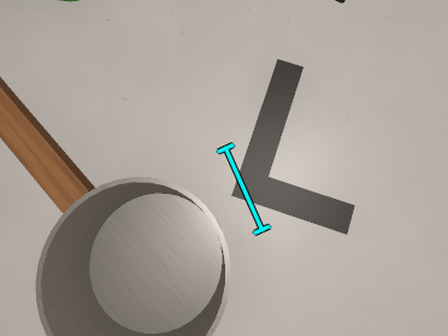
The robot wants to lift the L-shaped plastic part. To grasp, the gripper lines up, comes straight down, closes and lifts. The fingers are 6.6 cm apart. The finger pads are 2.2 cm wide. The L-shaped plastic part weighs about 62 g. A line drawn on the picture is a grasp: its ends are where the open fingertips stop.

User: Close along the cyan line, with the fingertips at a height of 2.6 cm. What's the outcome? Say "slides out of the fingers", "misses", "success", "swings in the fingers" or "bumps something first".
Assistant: misses
